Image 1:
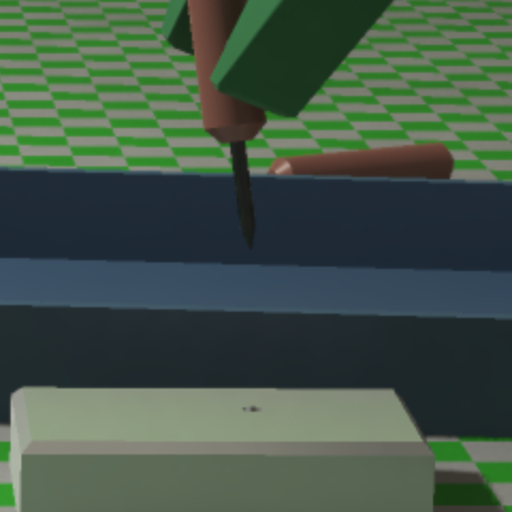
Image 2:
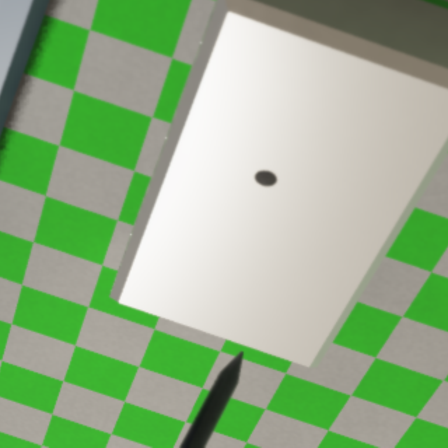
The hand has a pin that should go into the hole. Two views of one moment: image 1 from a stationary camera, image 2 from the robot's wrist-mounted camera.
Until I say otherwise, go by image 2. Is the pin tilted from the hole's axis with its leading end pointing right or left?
right
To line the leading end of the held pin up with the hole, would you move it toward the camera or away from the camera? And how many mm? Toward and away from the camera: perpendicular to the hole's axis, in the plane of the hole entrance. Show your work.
Image 2: leading end at (242, 352), hole at (265, 178)
Image 1: leading end at (250, 249), hole at (252, 409)
Let g be the gap along the axis, d the offset away from image 2's camera, and s the offset to the right in image 2
s ≈ 1.3 mm
In image 2 it looks 15.6 mm out along the axis: 0.72 g + 0.7 d - 0.01 s = 15.6
In image 1 it looks 19.4 mm out along the axis: 0.96 g - 0.07 d - 0.25 s = 19.4
Solving: g = 20.6 mm, d = 1.1 mm
=> 1.1 mm toward
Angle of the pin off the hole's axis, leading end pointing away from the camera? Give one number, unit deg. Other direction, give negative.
-6
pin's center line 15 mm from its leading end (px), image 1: (235, 126)
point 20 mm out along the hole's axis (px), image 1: (257, 251)
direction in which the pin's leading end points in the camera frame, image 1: [0.12, 0.99, -0.01]
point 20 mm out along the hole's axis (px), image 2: (231, 335)
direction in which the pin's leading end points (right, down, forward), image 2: [0.43, -0.60, 0.67]
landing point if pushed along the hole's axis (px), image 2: (276, 189)
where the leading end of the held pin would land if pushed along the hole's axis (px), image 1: (245, 412)
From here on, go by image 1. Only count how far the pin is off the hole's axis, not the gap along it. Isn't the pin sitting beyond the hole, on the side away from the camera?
No
